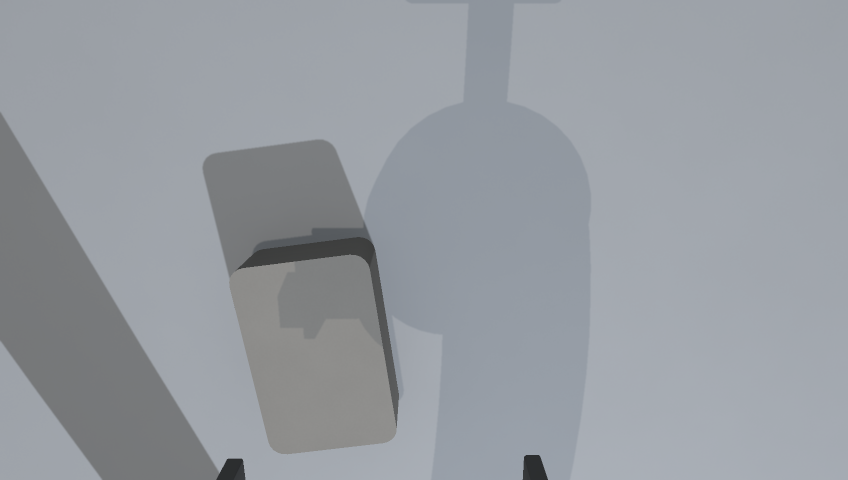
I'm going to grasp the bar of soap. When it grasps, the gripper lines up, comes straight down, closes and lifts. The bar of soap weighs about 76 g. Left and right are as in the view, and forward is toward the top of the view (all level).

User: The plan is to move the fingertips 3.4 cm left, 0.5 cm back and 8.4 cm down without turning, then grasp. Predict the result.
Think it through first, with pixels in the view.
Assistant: Open fingertips: [231, 339] and [400, 337]
Their height above the table: 0.5 cm
Way in: clear.
The fingers overlap it by 1.9 cm from their tips.
Width at the pads: 5.2 cm
Once gripped, the pads press on it about 5° from head-on.
Weight: about 76 g
Center of mass: [322, 345], 0.2 cm horizontally from the middle of where it's gripped
The pads can hold that.
Answer: It's held firmly, and lifts cleanly.

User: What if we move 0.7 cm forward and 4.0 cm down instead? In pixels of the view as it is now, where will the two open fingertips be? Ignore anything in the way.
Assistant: [284, 366] and [499, 364]

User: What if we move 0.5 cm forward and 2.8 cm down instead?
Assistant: [274, 393] and [505, 390]

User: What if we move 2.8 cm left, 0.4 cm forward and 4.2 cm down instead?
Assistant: [202, 370] and [415, 368]

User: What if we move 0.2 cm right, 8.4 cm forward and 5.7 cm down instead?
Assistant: [287, 119] and [508, 117]

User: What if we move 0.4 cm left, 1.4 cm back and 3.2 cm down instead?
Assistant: [272, 438] and [490, 436]
